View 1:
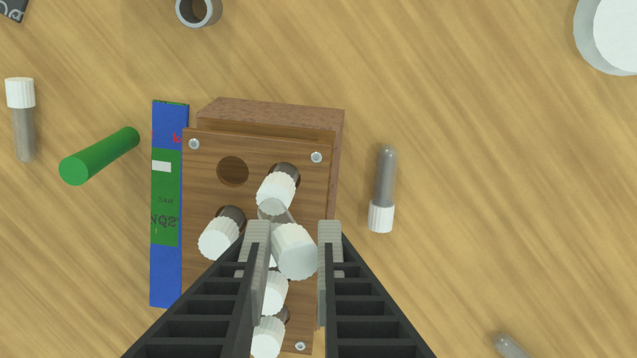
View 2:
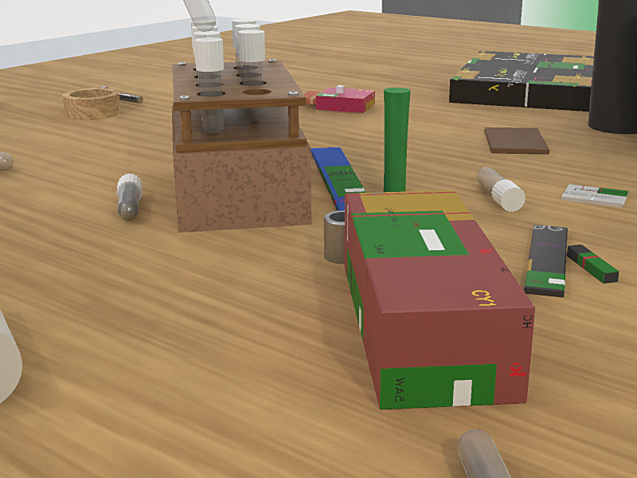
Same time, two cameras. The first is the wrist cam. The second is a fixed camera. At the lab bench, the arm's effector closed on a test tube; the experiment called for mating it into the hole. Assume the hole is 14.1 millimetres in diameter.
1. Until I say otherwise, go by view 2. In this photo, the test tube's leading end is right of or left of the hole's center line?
left
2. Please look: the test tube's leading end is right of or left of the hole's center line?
left
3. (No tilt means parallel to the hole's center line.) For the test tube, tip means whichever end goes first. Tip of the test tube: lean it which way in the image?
Left
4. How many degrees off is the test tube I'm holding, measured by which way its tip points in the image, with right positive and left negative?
22°
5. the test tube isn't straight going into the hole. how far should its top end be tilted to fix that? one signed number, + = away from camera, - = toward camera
+4°
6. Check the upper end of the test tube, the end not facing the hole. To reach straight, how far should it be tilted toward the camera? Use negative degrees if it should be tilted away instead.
-4°
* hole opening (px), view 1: x=232, y=171
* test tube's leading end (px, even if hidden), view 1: x=269, y=207
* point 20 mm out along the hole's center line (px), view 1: x=219, y=187
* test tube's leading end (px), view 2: x=209, y=30
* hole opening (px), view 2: x=256, y=91
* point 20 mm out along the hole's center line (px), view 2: x=255, y=50
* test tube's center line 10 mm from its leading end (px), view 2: x=200, y=10
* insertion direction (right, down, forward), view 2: [0.01, 0.93, 0.36]
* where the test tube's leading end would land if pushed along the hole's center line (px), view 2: x=212, y=92
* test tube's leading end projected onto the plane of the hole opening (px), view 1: x=282, y=181
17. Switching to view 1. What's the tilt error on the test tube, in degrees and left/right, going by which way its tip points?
22° left
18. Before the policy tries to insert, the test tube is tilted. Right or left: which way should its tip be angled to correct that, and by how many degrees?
Right, 22 degrees
